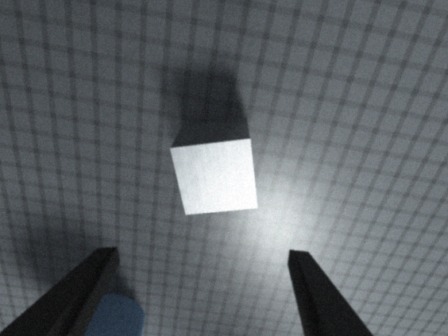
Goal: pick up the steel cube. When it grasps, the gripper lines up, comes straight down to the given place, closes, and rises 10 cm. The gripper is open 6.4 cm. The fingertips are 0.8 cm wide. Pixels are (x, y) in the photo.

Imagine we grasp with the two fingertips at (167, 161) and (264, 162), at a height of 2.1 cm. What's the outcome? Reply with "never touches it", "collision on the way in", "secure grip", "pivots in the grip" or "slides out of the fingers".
secure grip
